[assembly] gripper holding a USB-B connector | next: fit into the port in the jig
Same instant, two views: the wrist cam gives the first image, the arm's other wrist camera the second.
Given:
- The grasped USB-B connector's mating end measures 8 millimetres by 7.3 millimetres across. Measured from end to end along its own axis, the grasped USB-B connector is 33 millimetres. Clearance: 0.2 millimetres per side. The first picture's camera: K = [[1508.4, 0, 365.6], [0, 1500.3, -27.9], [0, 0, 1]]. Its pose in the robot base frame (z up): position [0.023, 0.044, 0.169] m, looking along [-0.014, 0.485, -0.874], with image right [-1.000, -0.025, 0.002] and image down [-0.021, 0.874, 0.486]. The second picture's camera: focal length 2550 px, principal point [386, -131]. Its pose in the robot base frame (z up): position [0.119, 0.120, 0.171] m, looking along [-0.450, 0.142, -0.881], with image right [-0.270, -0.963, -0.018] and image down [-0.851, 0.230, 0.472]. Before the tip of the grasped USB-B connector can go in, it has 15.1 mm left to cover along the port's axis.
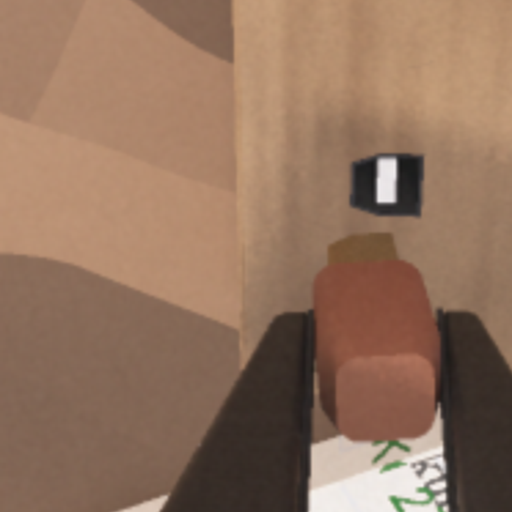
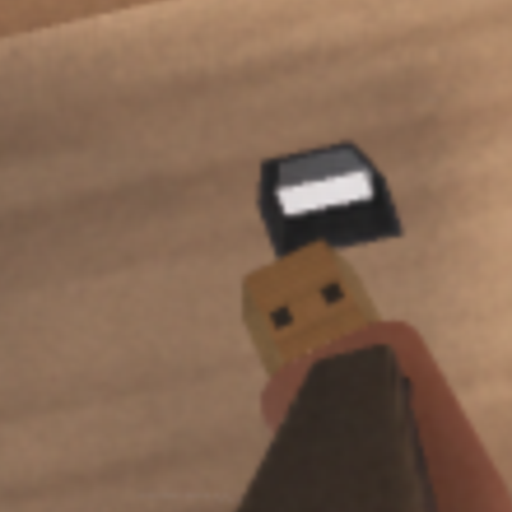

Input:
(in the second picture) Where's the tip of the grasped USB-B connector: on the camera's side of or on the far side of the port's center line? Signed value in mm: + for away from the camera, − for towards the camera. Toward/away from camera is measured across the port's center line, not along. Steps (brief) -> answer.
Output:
The second picture: leading end at [299, 295], port at [324, 200]
The first picture: leading end at [359, 266], port at [386, 185]
Let g be the gap along the axis, d the offset away from the second picture's camera, and s the offset to the right in the second picture
s ≈ -1.2 mm
In the second picture it looks 6.3 mm out along the axis: 0.58 g + 0.81 d = 6.3
In the first picture it looks -3.2 mm across the axis (right is positive): 0.92 d + 0.38 s = -3.2
Solving: g = 15.0 mm, d = -3.0 mm
Answer: -3.0
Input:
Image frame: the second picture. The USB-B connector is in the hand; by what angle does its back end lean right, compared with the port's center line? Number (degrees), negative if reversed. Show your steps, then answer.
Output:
Leading end at [299, 295]
10 mm back along its center line: [345, 386]
If it were straight, that would be at [291, 395]
The difference has a component of 53.0 px right
At about 16.04 px/mm, that's 53.0 / 16.04 = 3.3 mm
Its back end leans asin(3.3 / 10) = 19° that way, so its leading end points left
Answer: +19
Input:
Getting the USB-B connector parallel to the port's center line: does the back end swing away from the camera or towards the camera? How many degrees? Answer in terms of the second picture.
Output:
Away, 3°
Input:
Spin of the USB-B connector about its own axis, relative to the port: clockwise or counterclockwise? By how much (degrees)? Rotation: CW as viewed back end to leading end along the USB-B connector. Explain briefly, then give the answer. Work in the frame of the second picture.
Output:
Across its leading end, its midline runs from [243, 322] to [354, 269]
Matched to the port, that would run from [243, 320] to [354, 271]
So it's rolled about 2° counterclockwise
Answer: Counterclockwise, 2°
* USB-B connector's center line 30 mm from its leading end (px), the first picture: [382, 383]
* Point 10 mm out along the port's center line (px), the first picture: [387, 237]
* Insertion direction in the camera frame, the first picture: [0.00, -0.49, 0.87]
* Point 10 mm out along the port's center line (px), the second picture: [318, 286]
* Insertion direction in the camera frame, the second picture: [0.02, -0.47, 0.88]
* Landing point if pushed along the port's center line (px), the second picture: [309, 164]
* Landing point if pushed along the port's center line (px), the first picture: [360, 185]
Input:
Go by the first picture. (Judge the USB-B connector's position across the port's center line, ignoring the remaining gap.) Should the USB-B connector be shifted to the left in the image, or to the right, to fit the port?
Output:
It should be shifted to the right.
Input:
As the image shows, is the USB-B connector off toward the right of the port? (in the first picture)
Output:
No
